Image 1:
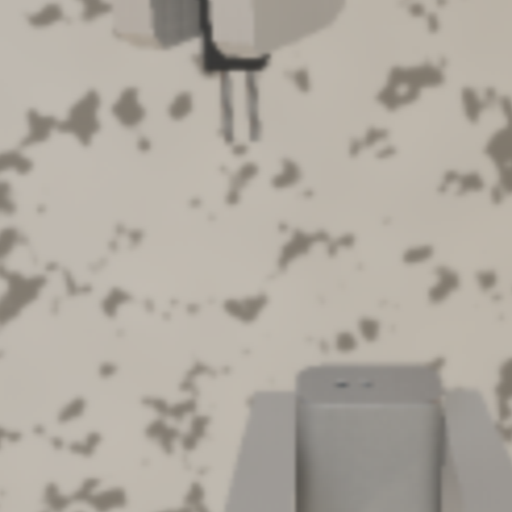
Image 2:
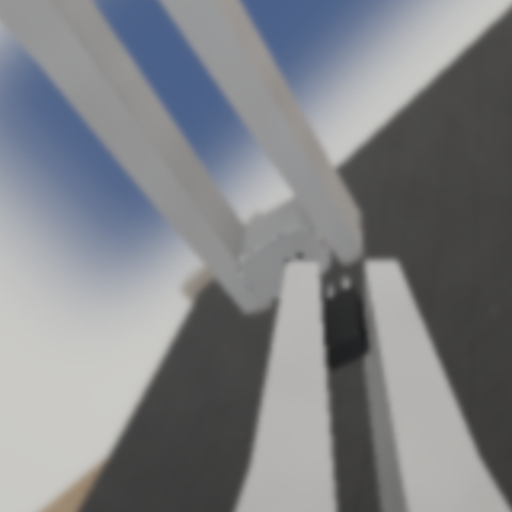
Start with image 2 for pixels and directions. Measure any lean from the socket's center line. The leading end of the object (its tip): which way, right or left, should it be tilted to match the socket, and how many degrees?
Right, 3°
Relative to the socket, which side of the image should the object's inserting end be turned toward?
Right
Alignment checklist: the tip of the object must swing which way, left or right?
right
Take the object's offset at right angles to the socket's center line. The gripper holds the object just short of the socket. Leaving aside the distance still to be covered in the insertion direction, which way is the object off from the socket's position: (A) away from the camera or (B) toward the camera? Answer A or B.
B
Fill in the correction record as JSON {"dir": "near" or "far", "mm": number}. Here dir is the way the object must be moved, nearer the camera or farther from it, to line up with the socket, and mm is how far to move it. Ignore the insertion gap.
{"dir": "far", "mm": 9}
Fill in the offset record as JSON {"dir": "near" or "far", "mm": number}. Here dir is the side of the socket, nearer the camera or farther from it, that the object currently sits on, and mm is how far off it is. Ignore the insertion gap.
{"dir": "near", "mm": 9}
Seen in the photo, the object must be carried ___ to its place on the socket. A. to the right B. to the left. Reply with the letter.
B
